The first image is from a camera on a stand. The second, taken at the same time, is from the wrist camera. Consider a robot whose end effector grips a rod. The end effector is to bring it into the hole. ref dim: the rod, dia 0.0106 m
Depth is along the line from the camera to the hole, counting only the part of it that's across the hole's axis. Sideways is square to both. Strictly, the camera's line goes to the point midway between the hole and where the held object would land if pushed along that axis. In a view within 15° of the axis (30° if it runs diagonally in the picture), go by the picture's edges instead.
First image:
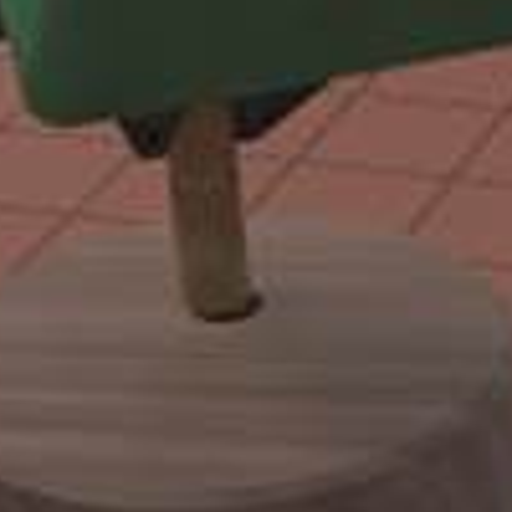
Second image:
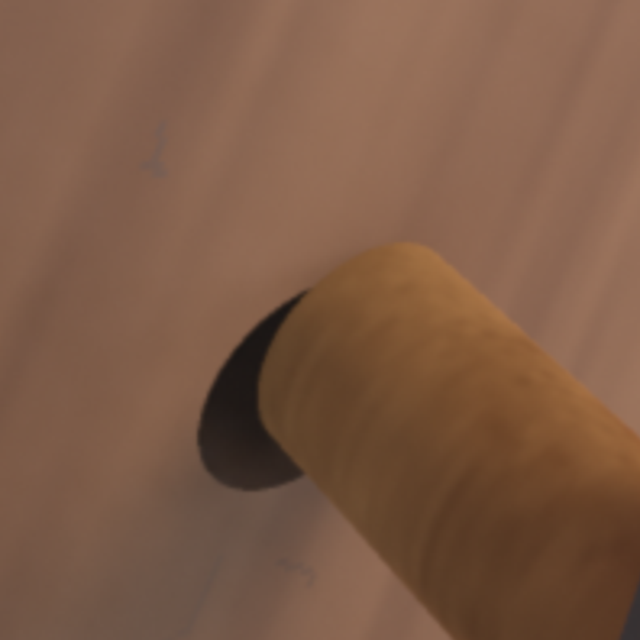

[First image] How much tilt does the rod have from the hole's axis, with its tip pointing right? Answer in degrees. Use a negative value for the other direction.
1
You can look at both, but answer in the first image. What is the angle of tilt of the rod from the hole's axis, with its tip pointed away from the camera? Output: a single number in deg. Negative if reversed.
-1
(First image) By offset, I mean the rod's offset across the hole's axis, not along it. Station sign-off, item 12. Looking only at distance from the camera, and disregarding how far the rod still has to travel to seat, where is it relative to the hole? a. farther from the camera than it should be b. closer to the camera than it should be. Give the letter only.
a
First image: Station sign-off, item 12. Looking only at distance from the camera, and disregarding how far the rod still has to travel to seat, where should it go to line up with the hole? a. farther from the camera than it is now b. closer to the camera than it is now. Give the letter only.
b
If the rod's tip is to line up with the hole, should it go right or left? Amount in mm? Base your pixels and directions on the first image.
1.6 mm right
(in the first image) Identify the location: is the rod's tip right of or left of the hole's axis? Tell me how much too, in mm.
1.6 mm left
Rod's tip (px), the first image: (215, 297)
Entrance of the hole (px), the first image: (226, 305)
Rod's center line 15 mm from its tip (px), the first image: (206, 204)
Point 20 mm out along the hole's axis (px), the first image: (217, 181)
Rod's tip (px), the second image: (359, 344)
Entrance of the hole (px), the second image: (307, 383)
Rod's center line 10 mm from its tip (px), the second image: (475, 461)
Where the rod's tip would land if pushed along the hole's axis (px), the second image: (356, 341)
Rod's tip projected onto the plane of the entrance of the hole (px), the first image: (215, 299)
